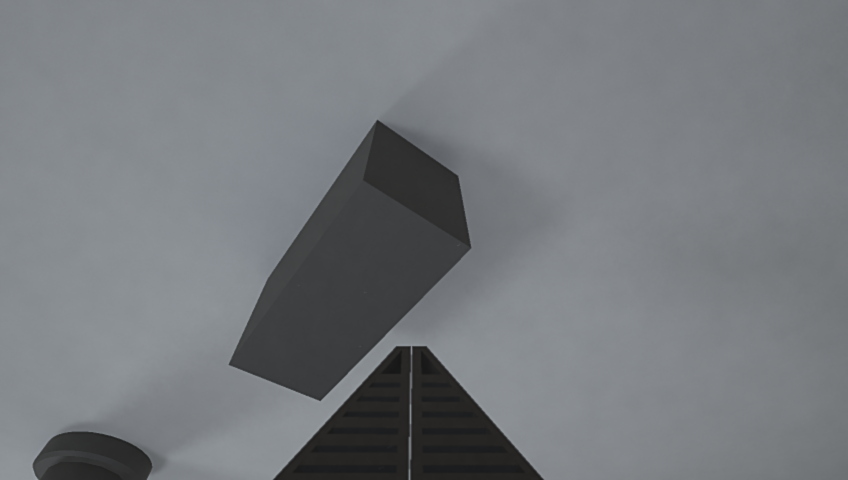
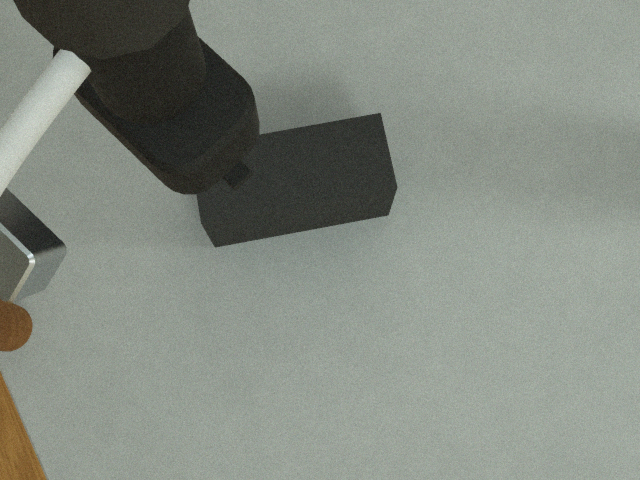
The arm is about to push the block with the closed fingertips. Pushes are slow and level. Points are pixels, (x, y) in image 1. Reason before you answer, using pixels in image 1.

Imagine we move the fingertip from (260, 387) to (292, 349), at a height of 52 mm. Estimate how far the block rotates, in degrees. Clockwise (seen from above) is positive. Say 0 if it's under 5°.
Center of mass: (347, 266)
The line of the push goes through the center of mass.
That leaves almost no lever to turn it.
Answer: 0
